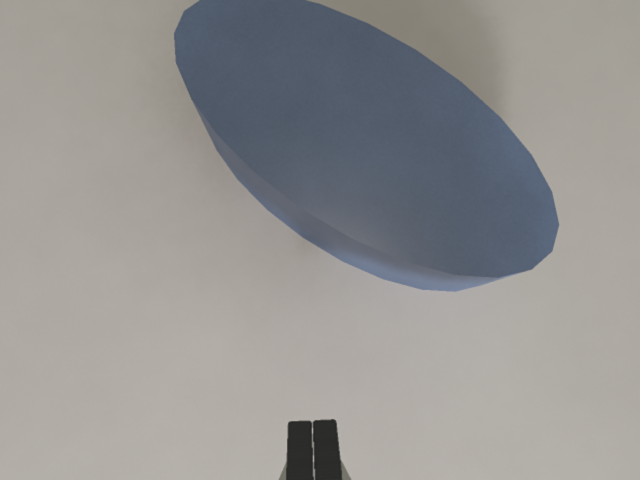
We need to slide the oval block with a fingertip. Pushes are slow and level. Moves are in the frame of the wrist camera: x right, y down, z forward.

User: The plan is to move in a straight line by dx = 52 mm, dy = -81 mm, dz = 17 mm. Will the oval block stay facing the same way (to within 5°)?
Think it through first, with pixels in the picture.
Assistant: The push goes from (312, 429) to (477, 157).
In the picture, it goes mostly up.
The center of mass is at (354, 152). Projected to the push's height, it's at (358, 133).
The push's line passes right of the center of mass.
Pushing up, right of the center of mass, turns it counterclockwise.
Answer: No
